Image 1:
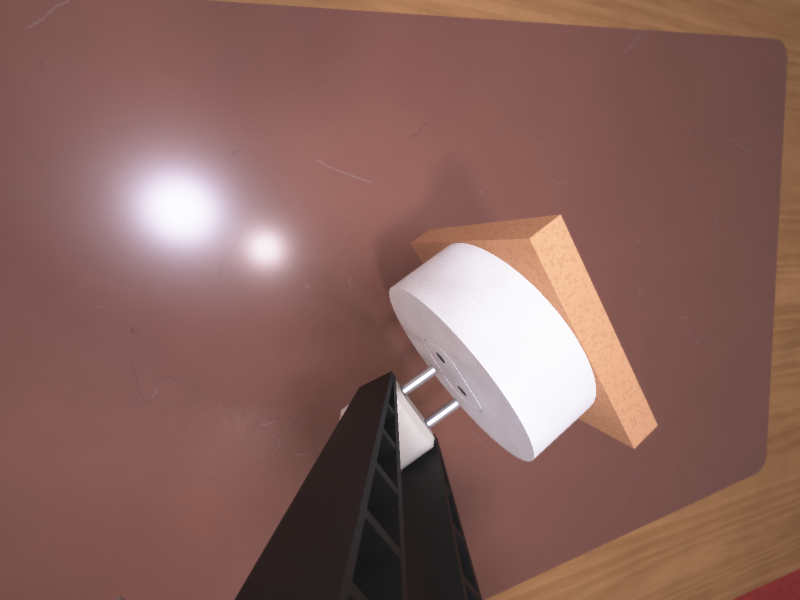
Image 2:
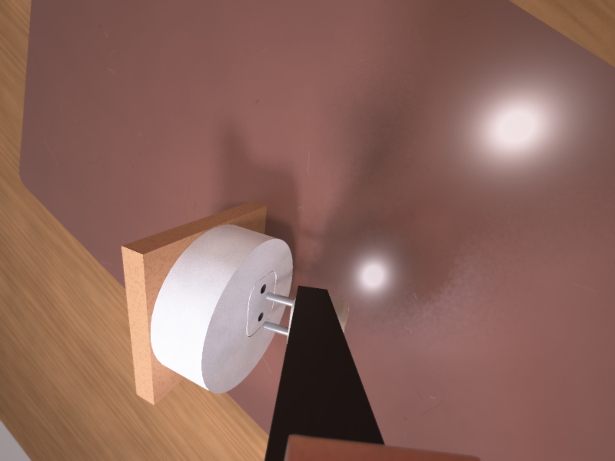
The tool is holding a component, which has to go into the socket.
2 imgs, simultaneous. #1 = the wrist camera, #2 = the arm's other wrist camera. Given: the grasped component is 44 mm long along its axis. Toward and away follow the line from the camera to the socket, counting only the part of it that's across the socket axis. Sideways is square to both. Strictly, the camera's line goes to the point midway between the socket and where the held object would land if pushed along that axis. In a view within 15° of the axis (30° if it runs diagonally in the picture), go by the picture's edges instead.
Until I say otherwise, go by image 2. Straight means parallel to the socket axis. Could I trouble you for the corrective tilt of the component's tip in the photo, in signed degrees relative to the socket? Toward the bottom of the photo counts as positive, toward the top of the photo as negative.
-6°
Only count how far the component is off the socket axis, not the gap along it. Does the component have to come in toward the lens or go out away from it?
out
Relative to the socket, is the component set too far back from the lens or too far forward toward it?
Too far forward toward the lens, 3 mm.
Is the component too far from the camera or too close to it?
Too close to the camera, by 3 mm.
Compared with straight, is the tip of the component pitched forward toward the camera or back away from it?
The tip is pitched forward toward the camera.
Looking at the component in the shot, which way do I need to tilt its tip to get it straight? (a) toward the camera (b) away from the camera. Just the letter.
b
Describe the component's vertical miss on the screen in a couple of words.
Too far down
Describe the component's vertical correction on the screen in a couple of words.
Move it up
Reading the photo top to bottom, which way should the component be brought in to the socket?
Toward the top
